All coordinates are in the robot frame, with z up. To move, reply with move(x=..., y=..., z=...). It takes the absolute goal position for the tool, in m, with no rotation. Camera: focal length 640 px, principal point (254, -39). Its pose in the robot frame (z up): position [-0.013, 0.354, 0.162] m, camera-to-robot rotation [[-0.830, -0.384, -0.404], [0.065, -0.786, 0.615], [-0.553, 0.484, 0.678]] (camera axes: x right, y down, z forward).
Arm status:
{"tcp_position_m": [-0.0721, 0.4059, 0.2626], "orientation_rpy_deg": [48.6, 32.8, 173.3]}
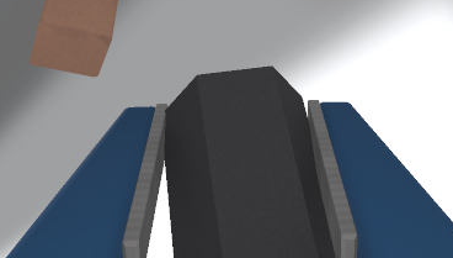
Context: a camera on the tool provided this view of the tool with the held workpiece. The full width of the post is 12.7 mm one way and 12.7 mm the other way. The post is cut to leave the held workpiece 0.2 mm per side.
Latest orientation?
[48.6, 32.8, 173.3]
